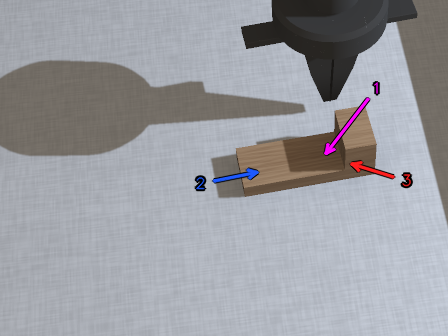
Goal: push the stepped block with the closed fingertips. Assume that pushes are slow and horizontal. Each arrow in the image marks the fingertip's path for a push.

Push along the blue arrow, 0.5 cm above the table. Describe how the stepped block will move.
It slides along with almost no turn.
